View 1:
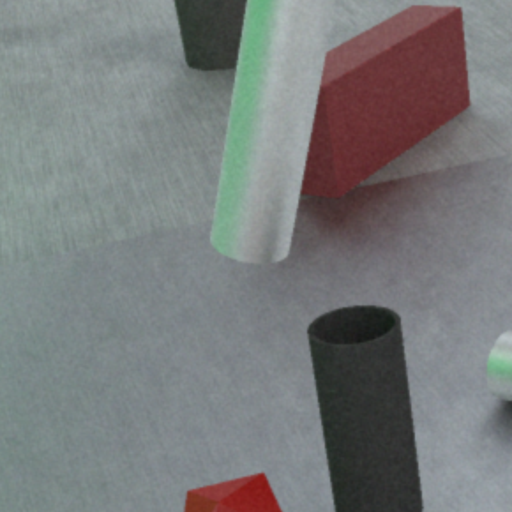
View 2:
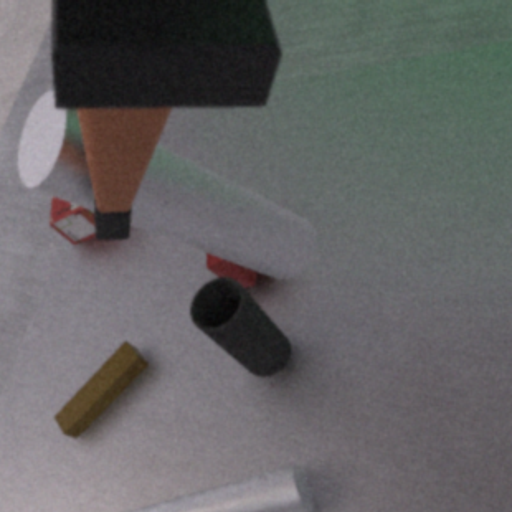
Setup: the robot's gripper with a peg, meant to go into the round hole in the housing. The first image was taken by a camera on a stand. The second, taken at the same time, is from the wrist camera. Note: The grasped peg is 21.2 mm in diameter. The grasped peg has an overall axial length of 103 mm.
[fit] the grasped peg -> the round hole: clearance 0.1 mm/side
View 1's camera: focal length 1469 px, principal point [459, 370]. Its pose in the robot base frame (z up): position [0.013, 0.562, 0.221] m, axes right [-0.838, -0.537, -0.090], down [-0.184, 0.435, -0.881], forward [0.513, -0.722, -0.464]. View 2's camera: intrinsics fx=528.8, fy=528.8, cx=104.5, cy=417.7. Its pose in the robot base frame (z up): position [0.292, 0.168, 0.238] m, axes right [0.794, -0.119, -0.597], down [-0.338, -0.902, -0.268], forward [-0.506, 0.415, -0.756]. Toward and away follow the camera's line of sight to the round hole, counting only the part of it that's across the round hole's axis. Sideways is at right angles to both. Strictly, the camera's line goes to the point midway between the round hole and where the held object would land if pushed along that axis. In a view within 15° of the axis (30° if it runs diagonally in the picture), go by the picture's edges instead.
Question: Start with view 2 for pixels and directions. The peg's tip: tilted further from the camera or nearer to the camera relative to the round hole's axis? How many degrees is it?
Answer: 1 degree further
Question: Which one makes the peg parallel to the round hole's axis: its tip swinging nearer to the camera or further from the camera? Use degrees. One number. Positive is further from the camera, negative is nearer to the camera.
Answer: -1
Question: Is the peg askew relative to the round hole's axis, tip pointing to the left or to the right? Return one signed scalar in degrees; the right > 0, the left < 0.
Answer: 18
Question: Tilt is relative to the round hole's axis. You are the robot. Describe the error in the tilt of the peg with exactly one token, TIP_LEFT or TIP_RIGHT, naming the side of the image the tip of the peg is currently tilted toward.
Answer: TIP_RIGHT
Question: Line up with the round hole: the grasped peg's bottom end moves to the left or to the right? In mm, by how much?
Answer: 33 mm left
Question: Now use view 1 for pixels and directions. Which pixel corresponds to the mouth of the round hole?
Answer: [354, 325]
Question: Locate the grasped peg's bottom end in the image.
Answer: [249, 244]
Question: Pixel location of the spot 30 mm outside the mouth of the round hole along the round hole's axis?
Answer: [339, 218]
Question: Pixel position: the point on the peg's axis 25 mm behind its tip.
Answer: [264, 159]
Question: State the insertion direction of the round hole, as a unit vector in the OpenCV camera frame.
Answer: [0.09, 0.88, 0.46]
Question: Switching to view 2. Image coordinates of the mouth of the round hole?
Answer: [216, 303]
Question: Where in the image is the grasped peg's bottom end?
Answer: [289, 249]
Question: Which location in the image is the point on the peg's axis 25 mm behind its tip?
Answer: [245, 229]
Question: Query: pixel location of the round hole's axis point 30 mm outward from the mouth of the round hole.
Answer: [180, 268]
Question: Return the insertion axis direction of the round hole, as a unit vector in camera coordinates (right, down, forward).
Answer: [0.60, 0.27, 0.76]
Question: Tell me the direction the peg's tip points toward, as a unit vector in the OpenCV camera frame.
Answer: [0.78, 0.05, 0.62]
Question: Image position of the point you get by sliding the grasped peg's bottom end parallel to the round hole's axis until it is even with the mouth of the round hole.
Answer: [303, 270]
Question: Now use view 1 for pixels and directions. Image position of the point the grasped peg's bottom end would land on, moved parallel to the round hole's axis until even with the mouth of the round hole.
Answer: [258, 297]
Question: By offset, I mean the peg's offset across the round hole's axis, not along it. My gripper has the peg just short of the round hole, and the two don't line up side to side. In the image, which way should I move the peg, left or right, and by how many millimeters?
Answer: Right, 24 mm
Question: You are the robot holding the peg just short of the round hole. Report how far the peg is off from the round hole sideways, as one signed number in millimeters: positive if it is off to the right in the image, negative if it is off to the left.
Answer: -24 mm
